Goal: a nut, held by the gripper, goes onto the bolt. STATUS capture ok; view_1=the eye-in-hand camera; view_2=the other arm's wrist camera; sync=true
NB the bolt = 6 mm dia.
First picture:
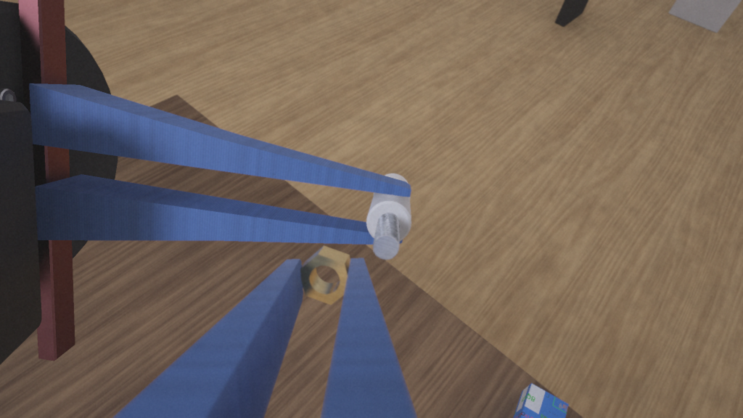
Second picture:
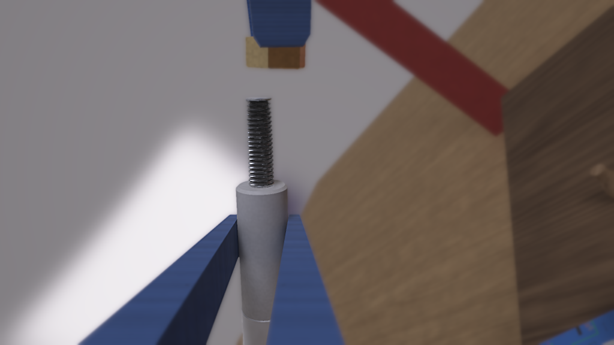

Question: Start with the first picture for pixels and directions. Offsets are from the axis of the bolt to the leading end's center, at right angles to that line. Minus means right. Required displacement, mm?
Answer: -10.2 mm

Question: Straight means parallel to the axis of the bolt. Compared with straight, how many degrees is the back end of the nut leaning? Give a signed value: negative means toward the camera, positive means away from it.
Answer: +2.7°

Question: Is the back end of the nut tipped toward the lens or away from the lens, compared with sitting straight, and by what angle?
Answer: Away from the lens, 2.7°

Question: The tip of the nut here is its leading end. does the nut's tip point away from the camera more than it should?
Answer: no

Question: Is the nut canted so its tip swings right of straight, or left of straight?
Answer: Right

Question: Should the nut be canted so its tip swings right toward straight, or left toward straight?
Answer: Left

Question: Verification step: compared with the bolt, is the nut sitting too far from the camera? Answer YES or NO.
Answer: YES

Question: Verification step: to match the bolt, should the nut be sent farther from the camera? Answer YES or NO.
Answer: NO

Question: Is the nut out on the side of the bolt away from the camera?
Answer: Yes
